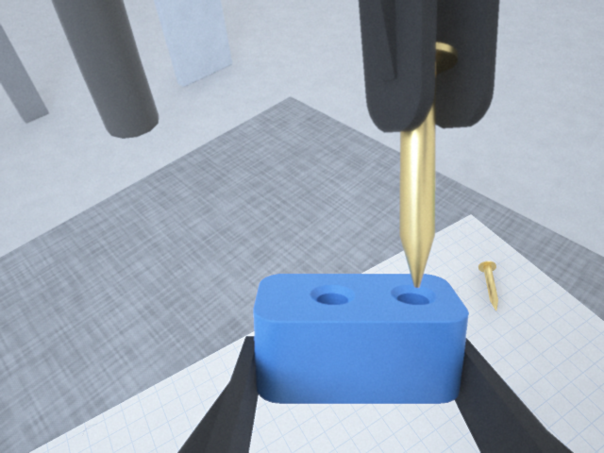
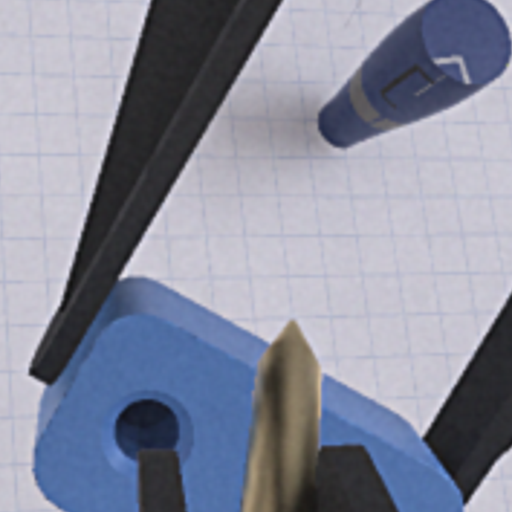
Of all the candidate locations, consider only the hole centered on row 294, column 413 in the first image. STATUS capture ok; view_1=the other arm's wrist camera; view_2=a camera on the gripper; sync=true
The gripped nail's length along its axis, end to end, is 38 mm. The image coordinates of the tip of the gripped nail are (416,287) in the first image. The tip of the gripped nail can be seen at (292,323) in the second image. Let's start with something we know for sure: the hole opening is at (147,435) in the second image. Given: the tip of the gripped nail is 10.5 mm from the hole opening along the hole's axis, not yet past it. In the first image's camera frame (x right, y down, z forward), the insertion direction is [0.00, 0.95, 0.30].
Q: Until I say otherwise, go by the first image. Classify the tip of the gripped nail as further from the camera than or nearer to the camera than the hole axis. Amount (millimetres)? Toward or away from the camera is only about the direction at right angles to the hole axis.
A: Nearer, 19 mm
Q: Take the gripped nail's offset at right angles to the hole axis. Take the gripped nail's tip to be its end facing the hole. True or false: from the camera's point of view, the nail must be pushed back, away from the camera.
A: True
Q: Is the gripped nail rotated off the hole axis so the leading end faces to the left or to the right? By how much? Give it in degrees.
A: Right, 4°
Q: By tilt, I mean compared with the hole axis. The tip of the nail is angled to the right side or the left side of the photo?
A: It is angled to the right side.
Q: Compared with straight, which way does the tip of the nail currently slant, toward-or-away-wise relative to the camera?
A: Toward the camera
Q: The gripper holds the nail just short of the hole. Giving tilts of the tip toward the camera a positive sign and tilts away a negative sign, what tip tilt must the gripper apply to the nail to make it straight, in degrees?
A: -19°
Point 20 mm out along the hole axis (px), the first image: (420,202)
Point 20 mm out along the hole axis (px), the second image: (156,510)
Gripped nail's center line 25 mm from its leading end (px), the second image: (279,491)
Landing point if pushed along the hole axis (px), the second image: (277,297)
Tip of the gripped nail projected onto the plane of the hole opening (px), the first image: (412,343)
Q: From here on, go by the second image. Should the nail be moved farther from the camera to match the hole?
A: Yes
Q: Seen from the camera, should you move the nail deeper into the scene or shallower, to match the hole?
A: Deeper
